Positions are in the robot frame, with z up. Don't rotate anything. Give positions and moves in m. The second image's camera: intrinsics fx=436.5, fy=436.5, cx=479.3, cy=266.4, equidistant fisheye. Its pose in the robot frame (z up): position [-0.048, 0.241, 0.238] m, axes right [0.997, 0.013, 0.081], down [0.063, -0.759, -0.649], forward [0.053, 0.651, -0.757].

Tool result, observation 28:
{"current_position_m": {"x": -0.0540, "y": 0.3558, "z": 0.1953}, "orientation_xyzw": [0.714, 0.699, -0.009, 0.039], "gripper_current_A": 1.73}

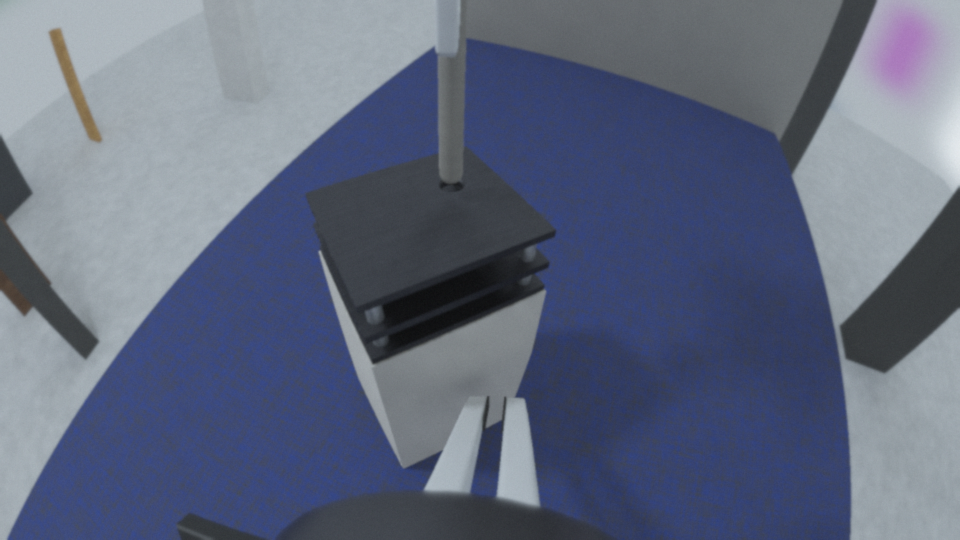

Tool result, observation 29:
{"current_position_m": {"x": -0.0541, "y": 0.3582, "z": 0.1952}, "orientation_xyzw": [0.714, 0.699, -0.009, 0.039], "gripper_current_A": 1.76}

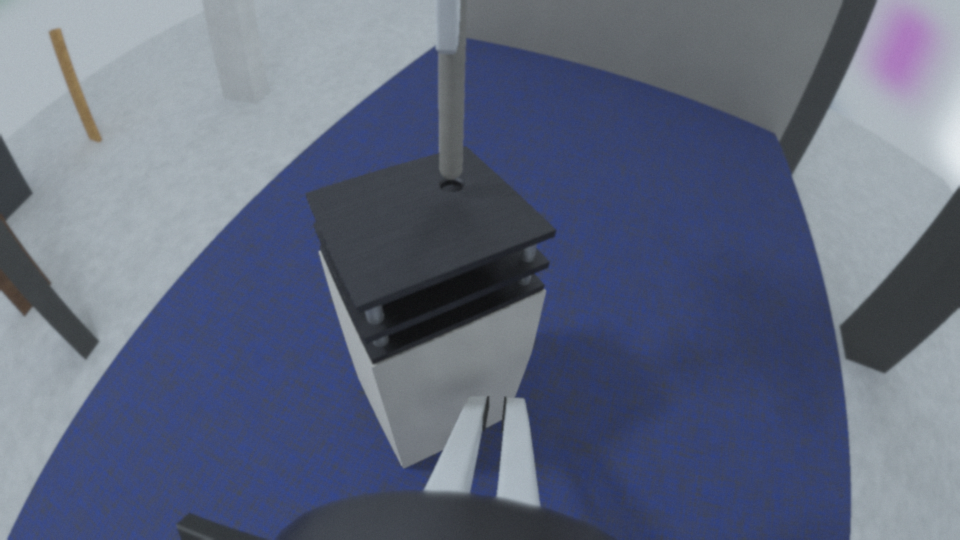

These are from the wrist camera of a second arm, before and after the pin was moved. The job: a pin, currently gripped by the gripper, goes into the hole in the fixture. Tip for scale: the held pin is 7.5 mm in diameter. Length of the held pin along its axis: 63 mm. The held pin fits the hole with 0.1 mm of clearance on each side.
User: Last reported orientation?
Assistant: [0.714, 0.699, -0.009, 0.039]
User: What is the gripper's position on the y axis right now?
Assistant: 0.3582
